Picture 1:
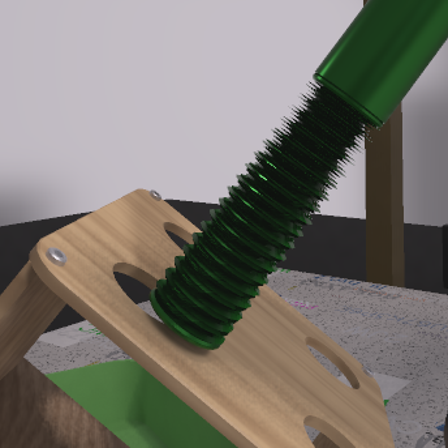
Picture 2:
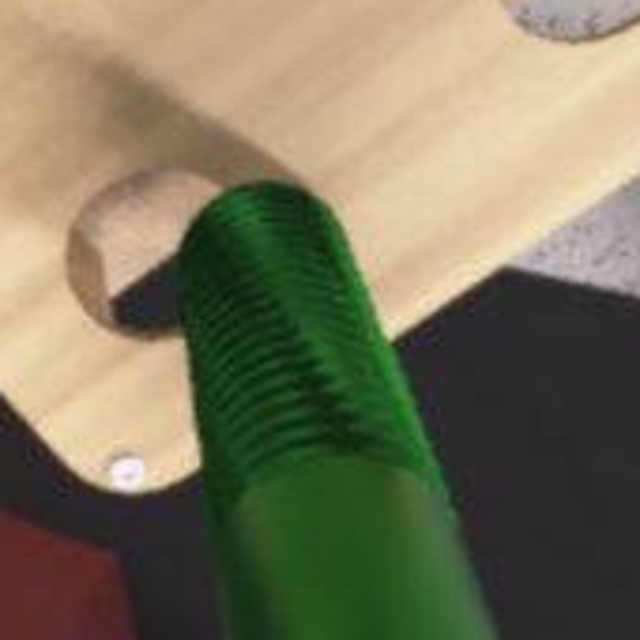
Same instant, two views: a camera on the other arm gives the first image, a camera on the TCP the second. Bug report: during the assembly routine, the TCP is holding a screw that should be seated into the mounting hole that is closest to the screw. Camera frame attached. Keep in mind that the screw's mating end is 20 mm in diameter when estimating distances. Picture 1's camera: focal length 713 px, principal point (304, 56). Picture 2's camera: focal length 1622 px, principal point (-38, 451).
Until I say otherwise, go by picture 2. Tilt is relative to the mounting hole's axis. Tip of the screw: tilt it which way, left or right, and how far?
2.1° to the left
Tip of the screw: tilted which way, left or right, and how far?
2.1° to the right
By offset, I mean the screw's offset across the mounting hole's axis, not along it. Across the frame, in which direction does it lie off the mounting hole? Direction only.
right
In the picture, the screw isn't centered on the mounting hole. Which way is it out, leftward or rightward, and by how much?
Rightward, 11 mm
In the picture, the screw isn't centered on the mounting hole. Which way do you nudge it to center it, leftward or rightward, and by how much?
Leftward, 11 mm
